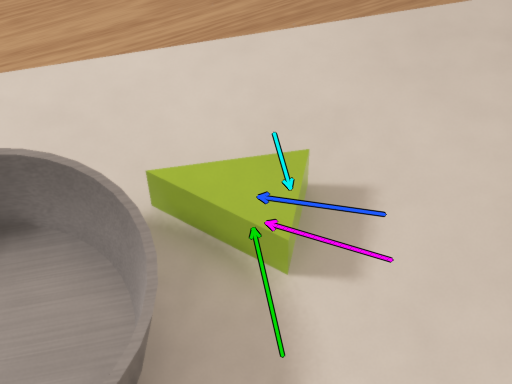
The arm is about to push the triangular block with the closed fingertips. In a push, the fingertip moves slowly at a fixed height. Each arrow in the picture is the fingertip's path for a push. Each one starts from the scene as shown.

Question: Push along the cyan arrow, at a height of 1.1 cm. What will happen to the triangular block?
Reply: It slides, and turns clockwise by about 25° (seen from above).

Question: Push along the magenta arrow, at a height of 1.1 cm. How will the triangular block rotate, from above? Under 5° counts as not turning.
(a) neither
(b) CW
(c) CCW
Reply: b

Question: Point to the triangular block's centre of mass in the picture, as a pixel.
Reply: (247, 202)
